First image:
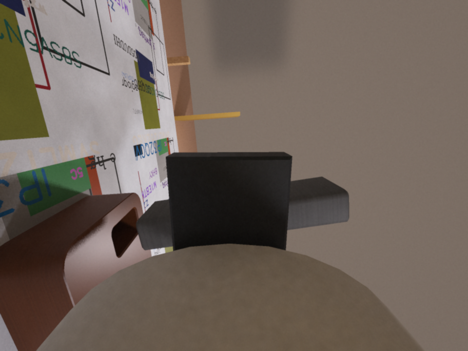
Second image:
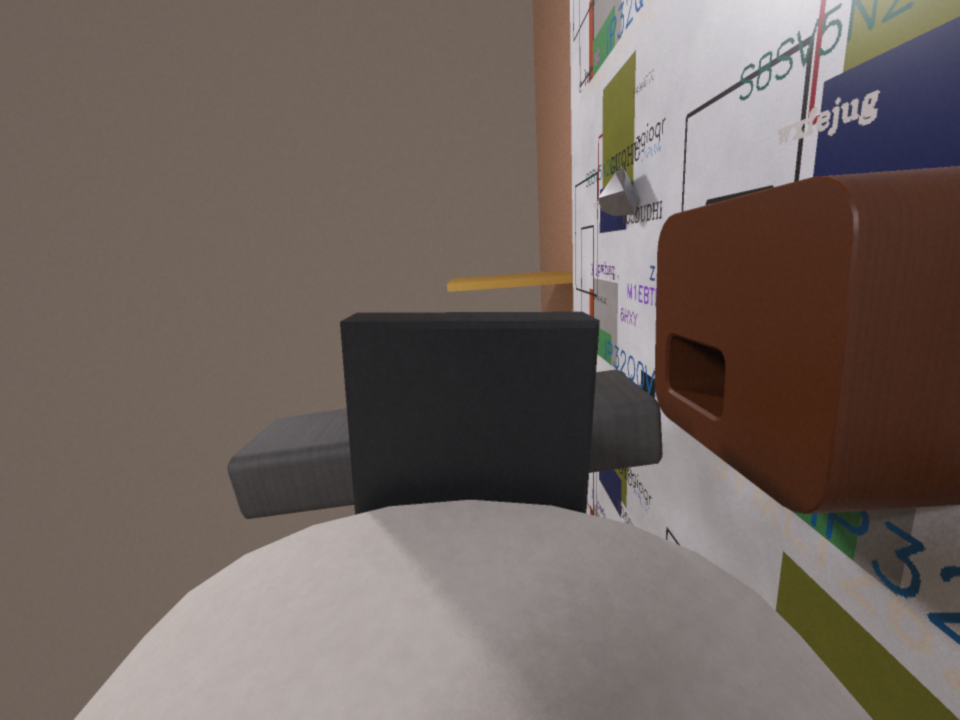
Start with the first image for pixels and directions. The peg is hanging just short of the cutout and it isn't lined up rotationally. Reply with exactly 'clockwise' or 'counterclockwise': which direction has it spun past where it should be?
clockwise
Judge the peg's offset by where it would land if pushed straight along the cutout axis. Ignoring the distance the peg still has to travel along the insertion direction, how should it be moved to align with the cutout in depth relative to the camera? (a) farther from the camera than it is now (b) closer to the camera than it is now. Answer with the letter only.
a
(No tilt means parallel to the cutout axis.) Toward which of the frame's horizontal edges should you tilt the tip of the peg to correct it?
Toward the top edge
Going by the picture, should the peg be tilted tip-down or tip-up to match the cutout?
tip-up
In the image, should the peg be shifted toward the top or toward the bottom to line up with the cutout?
Toward the bottom
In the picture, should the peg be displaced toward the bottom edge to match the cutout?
Yes
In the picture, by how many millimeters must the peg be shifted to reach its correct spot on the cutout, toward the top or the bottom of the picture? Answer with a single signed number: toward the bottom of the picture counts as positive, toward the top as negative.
+3.3 mm
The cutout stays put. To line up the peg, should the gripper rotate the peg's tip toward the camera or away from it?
Rotate the tip 2° toward the camera.
